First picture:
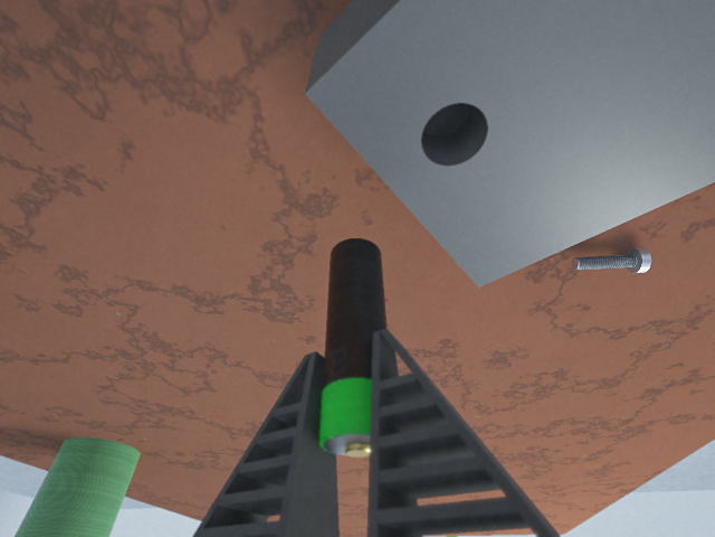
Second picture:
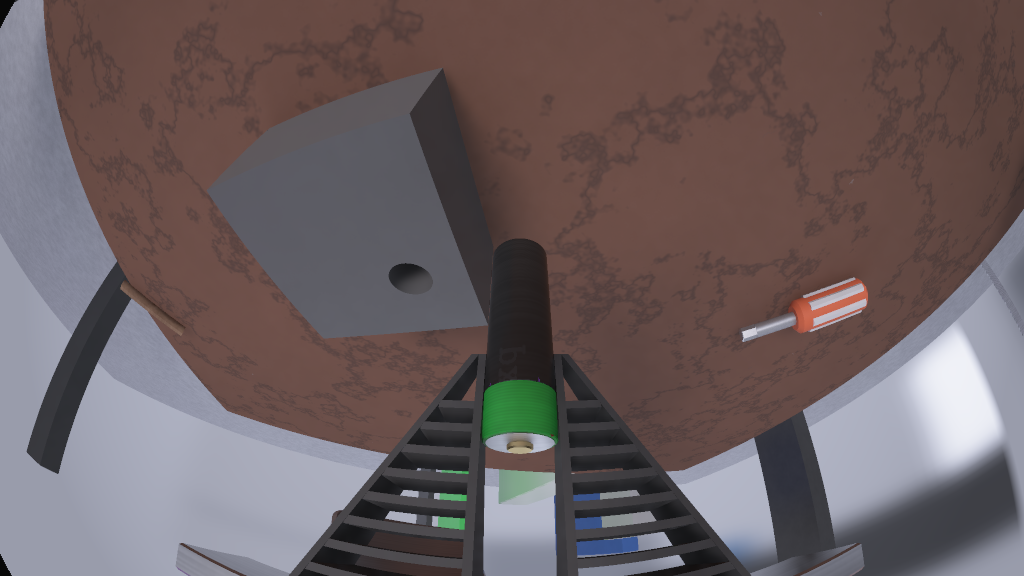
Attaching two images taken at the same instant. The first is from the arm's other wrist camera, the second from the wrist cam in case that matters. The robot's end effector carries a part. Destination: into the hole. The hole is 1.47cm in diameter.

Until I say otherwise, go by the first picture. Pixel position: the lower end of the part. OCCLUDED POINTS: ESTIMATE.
(355, 256)

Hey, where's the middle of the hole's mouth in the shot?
(454, 136)

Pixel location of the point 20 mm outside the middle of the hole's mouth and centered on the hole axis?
(473, 187)

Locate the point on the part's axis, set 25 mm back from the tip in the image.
(356, 332)

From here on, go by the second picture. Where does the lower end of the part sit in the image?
(520, 257)

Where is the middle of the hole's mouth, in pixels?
(410, 279)

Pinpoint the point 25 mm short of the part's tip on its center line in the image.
(520, 335)

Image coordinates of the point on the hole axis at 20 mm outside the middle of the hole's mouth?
(397, 330)

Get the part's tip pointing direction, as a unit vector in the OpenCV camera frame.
[0.00, -0.75, 0.66]

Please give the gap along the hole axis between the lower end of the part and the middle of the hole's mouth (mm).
6.7

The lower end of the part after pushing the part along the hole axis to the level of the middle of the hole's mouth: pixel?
(519, 241)

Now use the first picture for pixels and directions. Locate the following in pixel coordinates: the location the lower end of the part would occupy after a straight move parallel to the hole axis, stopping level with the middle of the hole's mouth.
(355, 240)

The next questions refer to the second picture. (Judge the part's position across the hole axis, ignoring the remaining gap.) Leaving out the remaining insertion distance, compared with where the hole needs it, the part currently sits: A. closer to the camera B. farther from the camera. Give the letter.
A

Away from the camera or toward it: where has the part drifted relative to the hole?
Toward it

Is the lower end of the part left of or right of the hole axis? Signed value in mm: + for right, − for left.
30.7

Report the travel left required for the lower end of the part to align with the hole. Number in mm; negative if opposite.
30.7

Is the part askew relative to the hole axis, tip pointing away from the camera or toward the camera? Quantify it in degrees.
1° away

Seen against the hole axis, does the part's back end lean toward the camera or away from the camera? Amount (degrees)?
1° toward
